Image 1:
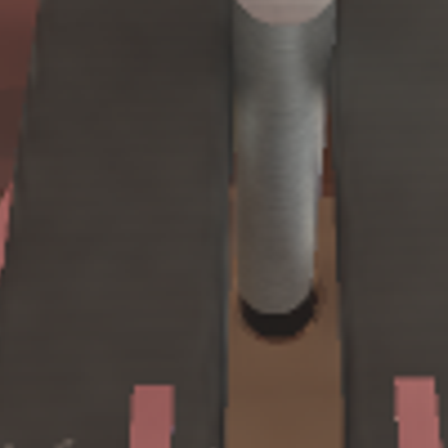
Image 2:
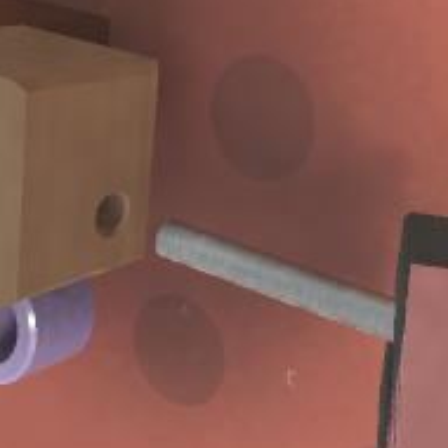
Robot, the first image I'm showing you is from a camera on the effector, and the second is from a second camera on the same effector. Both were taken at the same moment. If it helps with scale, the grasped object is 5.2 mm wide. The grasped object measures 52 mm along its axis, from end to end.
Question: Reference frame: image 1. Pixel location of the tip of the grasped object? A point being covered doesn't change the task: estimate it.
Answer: (274,276)
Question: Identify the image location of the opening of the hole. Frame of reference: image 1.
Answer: (277,296)
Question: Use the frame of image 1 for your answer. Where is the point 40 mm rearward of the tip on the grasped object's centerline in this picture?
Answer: (281,64)
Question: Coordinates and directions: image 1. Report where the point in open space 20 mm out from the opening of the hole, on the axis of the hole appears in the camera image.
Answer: (276,214)
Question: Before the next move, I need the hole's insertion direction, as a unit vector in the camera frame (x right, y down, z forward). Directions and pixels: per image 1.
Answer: [-0.03, 0.52, 0.85]
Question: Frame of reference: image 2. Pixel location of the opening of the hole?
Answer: (112,214)
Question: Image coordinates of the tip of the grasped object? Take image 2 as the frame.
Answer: (168,238)
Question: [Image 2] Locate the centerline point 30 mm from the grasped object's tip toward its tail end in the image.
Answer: (353,305)
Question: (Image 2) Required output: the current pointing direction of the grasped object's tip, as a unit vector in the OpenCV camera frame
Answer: [-0.87, -0.26, 0.42]
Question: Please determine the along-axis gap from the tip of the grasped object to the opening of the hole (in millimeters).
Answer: 11.7 mm
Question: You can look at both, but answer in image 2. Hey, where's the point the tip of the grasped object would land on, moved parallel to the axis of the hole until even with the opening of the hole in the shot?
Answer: (103,215)
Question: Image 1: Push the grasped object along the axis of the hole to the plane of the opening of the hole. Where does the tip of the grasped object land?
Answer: (275,321)
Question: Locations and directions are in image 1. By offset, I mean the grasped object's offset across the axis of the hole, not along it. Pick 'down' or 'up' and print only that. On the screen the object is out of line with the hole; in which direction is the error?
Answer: down
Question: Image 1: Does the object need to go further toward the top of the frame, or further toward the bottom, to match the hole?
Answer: Further toward the top
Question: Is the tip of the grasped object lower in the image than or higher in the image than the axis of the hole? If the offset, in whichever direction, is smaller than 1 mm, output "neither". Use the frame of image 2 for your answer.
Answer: neither
